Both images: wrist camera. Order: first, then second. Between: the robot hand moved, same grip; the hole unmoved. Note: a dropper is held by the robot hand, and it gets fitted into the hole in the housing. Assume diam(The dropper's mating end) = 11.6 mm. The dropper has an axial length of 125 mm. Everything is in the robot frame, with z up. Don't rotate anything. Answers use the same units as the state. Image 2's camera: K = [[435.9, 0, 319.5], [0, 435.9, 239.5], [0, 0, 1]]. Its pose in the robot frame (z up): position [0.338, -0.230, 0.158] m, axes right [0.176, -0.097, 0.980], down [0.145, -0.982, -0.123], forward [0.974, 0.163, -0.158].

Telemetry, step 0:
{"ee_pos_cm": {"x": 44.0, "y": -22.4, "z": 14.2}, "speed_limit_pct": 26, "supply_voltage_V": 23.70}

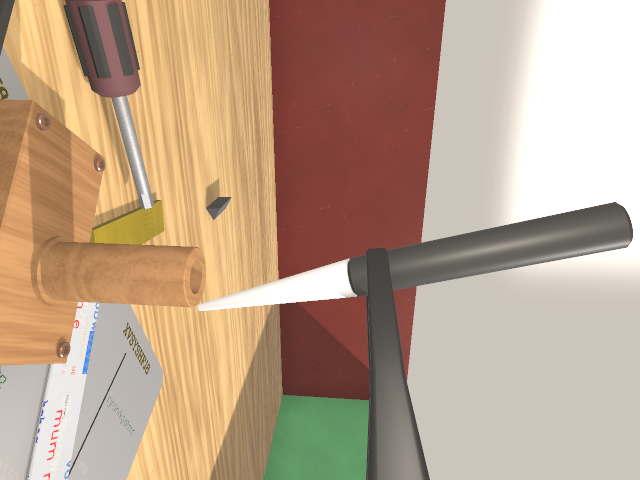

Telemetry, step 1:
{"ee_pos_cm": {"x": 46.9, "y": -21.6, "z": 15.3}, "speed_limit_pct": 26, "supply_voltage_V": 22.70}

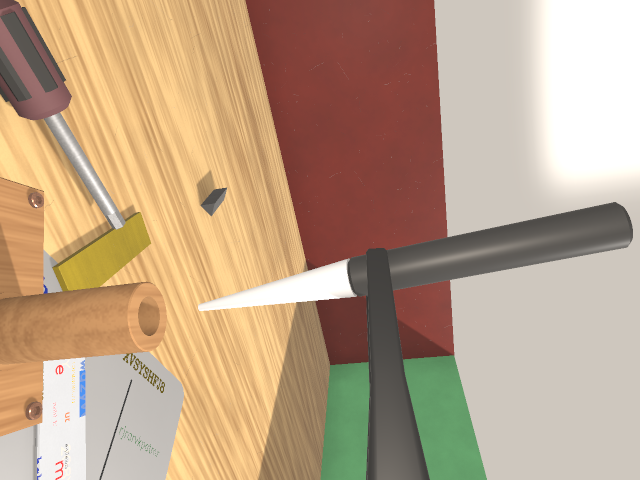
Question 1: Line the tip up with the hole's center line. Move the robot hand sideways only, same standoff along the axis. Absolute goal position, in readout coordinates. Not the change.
{"x": 46.7, "y": -21.7, "z": 15.3}
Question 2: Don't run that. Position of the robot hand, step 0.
{"x": 44.0, "y": -22.4, "z": 14.2}
